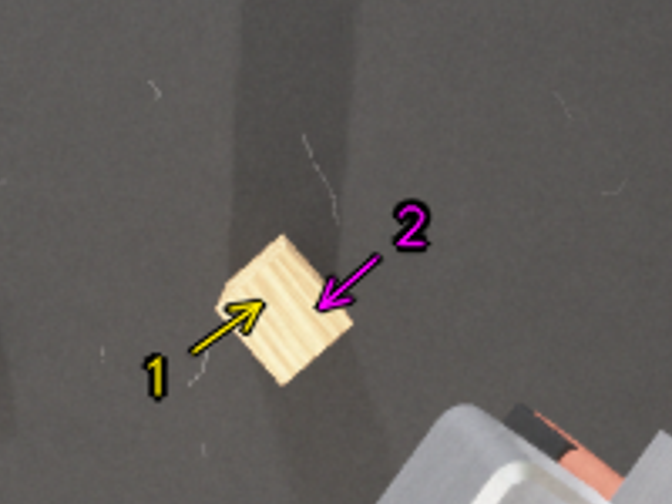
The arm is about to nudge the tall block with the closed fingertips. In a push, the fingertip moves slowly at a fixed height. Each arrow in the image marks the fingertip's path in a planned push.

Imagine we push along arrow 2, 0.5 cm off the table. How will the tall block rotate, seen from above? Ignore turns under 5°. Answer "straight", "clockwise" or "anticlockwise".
clockwise
